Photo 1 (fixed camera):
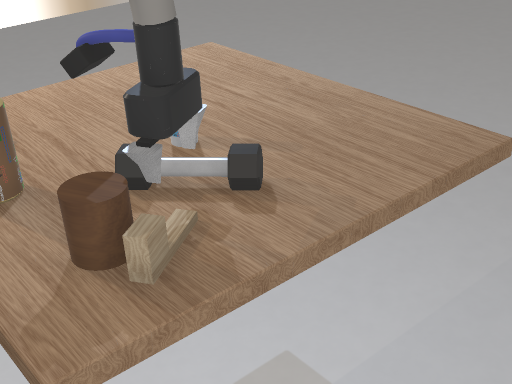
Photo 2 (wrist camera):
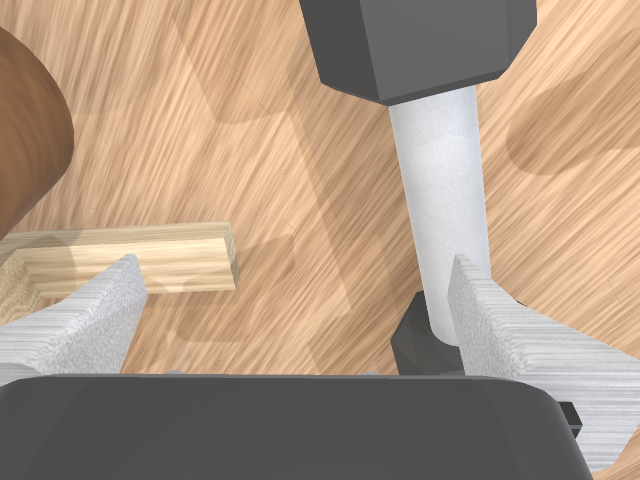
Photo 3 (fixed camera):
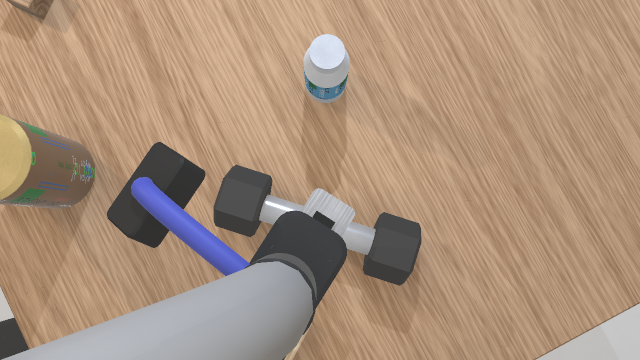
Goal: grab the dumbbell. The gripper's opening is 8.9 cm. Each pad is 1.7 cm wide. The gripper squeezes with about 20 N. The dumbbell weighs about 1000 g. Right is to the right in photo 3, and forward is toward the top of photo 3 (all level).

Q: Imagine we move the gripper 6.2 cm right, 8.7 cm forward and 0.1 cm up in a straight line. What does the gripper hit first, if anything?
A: Nothing
